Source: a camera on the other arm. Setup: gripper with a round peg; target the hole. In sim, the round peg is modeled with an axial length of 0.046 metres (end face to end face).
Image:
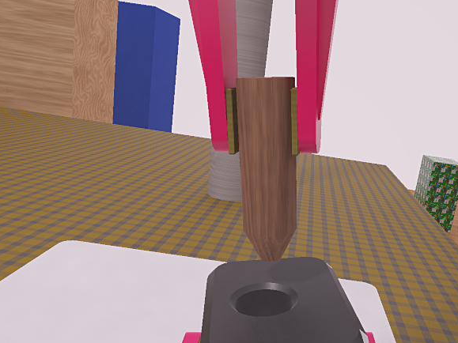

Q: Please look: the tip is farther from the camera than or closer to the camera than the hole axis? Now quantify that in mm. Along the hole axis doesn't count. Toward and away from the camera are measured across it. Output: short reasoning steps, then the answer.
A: Tip at x=270, y=257, hole at x=264, y=298
Gap along the axis ≈ 7.2 mm
Pushed straight in, it lands at x=271, y=281
Its miss has a component of 16.3 px farther from the camera
Scale that way ≈ 1.82 px/mm
Offset = 16.3 / 1.82 = 9.0 mm
Answer: farther, 9.0 mm
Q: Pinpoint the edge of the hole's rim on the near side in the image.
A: x=264, y=313
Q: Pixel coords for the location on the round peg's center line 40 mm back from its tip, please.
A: x=266, y=102
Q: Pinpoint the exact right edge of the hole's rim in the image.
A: x=293, y=297
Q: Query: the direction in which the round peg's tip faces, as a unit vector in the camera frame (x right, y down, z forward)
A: [0.02, 0.96, 0.28]
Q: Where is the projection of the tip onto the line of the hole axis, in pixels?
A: x=263, y=272
